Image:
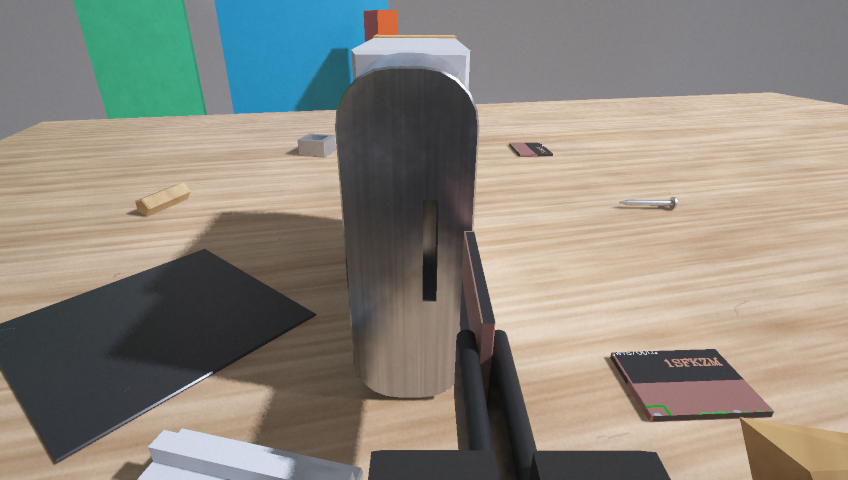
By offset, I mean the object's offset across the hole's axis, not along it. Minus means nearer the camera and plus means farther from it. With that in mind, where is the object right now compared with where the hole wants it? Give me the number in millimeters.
+6.2 mm
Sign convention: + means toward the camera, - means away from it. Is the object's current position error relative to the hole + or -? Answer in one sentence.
The error is -.
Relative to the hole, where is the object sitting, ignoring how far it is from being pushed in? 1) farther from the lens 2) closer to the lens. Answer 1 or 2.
1
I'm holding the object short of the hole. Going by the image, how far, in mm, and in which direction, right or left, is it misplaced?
7.4 mm, right
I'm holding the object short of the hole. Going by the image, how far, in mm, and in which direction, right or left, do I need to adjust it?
7.4 mm, left
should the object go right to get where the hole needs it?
no
